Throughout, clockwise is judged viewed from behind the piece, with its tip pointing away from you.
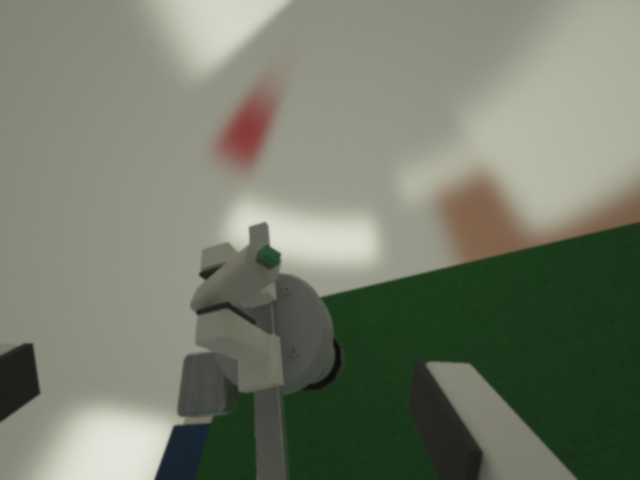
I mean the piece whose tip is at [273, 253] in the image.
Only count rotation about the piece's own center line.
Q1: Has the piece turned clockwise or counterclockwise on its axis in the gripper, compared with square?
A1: counterclockwise
